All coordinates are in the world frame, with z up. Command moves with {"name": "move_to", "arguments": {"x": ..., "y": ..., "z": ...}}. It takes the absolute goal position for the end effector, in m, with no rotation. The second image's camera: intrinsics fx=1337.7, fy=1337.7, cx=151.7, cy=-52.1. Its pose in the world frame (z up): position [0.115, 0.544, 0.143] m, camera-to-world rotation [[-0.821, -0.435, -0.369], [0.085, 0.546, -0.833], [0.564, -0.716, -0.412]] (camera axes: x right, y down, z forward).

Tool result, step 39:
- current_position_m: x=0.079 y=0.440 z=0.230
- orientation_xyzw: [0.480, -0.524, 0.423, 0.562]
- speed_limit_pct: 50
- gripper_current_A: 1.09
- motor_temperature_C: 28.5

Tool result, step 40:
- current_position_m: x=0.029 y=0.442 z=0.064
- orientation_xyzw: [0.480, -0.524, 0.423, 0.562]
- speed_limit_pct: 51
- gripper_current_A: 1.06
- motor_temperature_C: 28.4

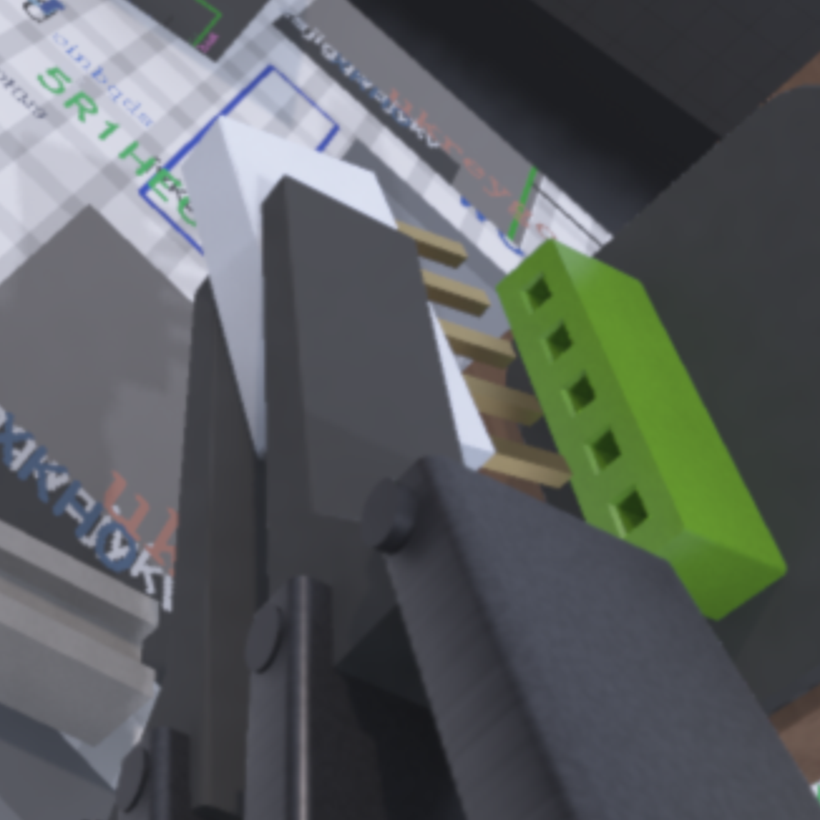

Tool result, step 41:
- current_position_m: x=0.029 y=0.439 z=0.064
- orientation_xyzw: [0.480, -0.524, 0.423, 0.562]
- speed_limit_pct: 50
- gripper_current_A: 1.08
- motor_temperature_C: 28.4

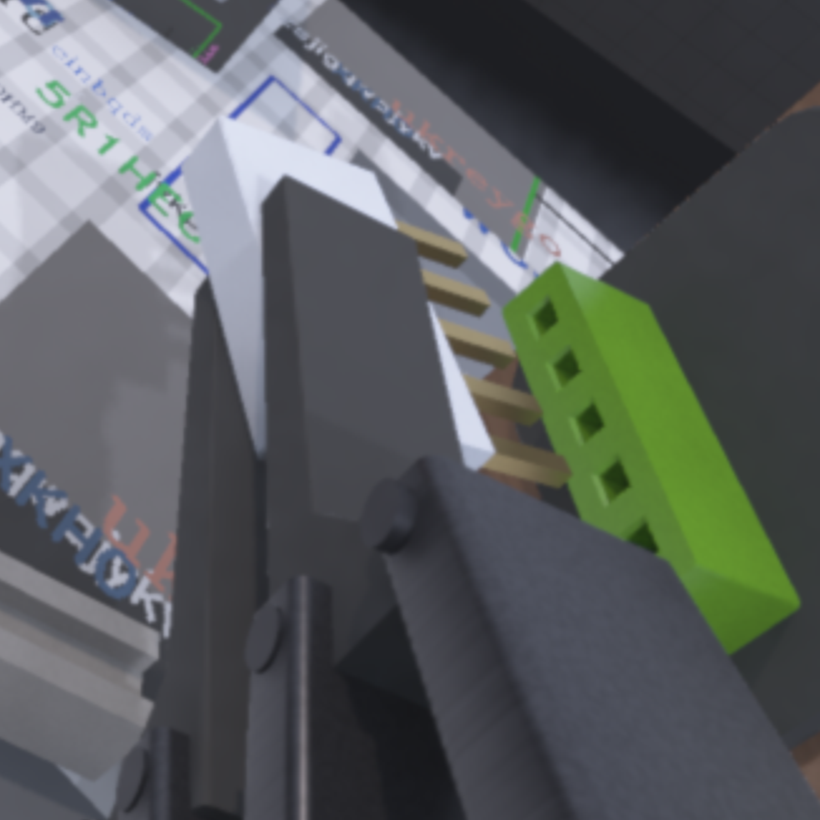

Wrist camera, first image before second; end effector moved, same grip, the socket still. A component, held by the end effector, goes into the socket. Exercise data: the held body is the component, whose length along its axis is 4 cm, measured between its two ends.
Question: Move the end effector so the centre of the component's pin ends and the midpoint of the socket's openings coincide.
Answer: {"name": "move_to", "arguments": {"x": 0.018, "y": 0.445, "z": 0.064}}
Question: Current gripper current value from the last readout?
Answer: 1.08 A
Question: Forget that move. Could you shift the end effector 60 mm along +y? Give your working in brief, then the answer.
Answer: Now at x=0.029 y=0.439 z=0.064
Move by x=0.000 y=0.060 z=0.000
x: 0.029 + 0.000 = 0.029
y: 0.439 + 0.060 = 0.499
z: 0.064 + 0.000 = 0.064
Final answer: {"name": "move_to", "arguments": {"x": 0.029, "y": 0.499, "z": 0.064}}
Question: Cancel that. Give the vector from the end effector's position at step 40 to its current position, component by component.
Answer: x=0.000 y=-0.003 z=0.000
